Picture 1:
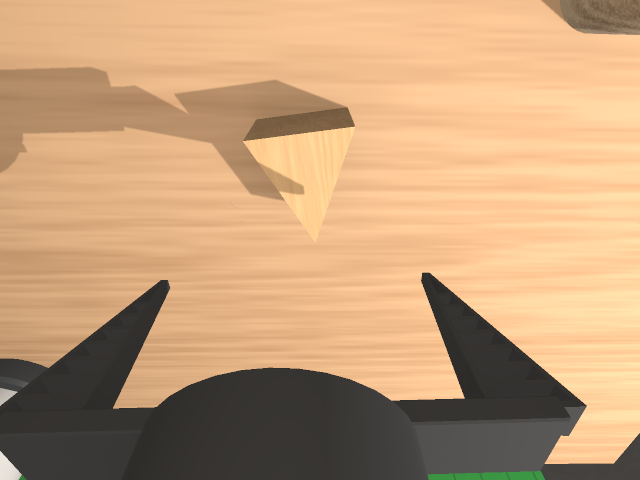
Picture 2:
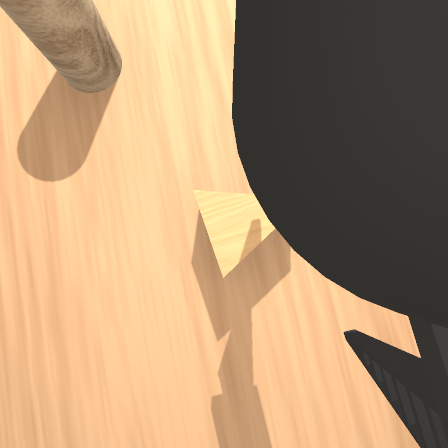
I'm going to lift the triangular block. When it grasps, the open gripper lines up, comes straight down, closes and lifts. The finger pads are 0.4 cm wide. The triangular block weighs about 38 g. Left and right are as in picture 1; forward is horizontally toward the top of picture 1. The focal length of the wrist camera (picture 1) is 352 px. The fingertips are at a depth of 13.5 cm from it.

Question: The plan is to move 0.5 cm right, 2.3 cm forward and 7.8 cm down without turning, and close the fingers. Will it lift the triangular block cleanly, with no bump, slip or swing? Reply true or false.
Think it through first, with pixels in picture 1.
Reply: Open fingertips: (219, 160) and (398, 155)
Their height above the table: 1.7 cm
Way in: clear.
The fingers overlap it by 2.6 cm from their tips.
Width at the pads: 3.6 cm
Once gripped, the pads press on it about 25° from head-on.
Weight: about 38 g
Center of mass: (305, 159), 0.1 cm horizontally from the middle of where it's gripped
The pads can hold that.
Answer: true

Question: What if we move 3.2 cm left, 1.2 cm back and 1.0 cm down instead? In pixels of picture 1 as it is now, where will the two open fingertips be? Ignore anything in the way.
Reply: (109, 293) and (337, 286)

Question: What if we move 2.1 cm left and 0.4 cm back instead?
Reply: (117, 293) and (366, 285)
